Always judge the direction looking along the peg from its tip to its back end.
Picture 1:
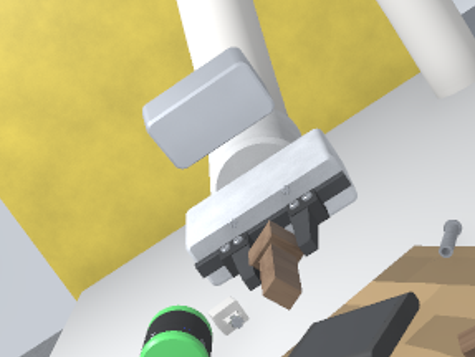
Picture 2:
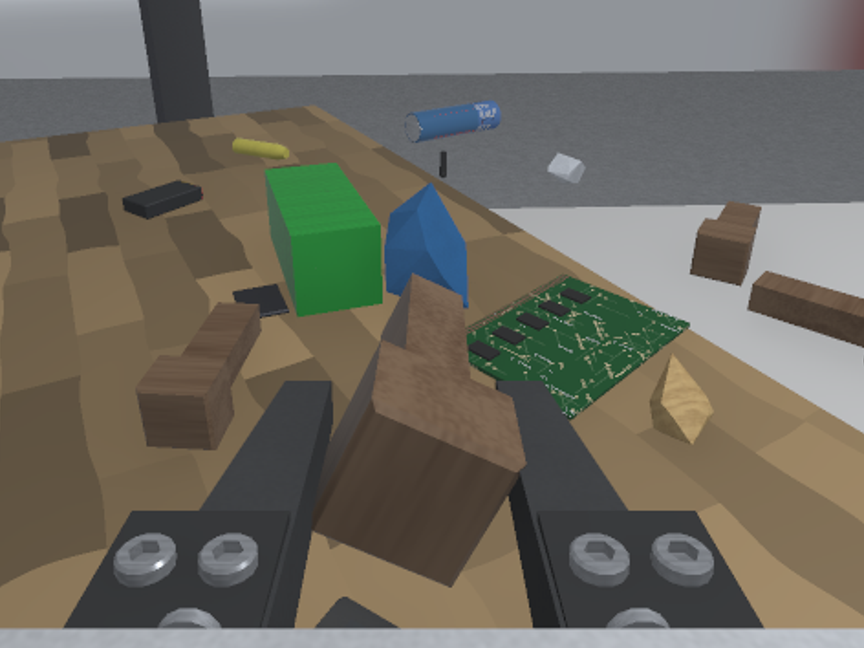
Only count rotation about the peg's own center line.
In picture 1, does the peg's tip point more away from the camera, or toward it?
toward
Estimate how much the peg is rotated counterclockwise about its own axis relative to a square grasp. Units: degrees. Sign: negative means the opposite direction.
25
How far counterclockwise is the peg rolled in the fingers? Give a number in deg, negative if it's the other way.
25
